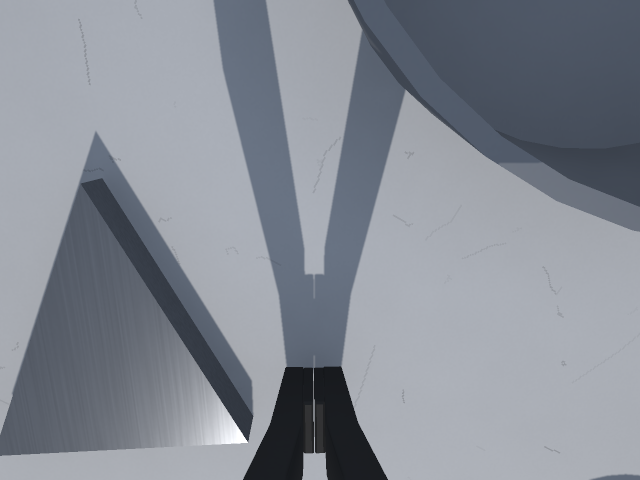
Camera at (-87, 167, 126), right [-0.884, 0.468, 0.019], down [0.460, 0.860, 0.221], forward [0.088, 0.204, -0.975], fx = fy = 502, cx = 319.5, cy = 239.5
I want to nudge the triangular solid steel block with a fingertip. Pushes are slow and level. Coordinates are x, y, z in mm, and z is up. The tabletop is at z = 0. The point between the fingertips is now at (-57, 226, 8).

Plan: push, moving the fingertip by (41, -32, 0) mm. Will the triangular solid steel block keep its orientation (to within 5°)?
No

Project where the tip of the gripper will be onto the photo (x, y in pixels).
(111, 358)

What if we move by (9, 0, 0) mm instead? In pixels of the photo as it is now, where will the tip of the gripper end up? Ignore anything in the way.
(282, 405)

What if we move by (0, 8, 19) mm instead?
(331, 462)
